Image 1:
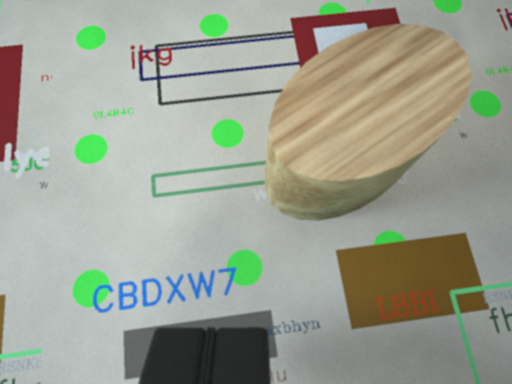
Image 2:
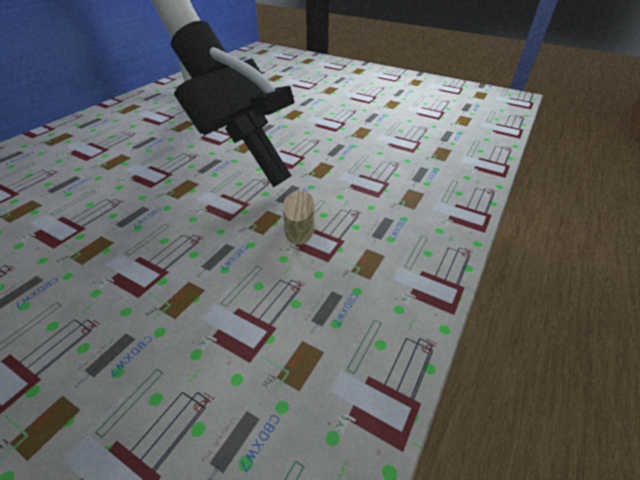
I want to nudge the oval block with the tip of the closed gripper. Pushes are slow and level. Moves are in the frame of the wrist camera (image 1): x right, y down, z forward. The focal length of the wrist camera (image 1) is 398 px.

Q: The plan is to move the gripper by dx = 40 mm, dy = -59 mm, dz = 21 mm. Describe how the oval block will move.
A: It slides along with almost no turn.

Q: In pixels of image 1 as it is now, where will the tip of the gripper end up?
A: (344, 146)

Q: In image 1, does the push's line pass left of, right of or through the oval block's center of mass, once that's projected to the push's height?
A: Through it
